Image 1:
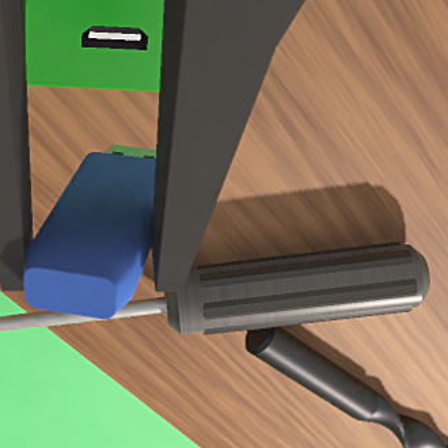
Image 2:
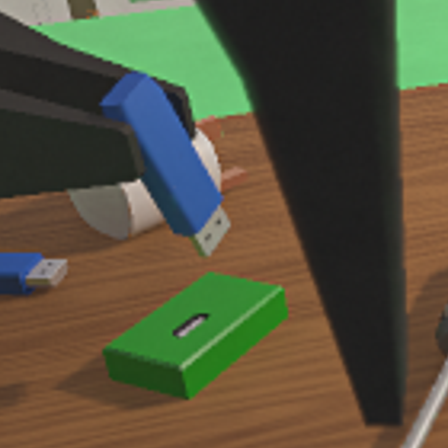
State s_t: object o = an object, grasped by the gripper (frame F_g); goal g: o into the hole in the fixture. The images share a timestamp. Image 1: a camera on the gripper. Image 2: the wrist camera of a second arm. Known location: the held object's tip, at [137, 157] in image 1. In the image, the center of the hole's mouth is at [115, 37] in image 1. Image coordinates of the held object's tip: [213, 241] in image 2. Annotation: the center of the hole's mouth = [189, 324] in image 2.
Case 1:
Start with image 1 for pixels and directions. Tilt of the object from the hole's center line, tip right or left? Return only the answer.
Right

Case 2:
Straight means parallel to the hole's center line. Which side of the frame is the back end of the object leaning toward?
Left

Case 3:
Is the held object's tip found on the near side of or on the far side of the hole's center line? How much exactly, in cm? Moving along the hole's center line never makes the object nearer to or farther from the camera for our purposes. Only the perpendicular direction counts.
1.29 cm to the far side

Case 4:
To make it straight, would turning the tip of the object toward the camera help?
Yes

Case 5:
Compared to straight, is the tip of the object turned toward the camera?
No

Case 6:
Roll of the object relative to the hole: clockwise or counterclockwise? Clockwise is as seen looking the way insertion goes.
Counterclockwise
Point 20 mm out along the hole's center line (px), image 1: [120, 81]
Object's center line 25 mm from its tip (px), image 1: [108, 214]
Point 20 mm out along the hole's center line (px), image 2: [176, 265]
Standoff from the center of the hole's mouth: 2.80 cm
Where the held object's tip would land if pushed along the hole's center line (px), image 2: [231, 326]
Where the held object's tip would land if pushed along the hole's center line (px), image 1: [127, 90]
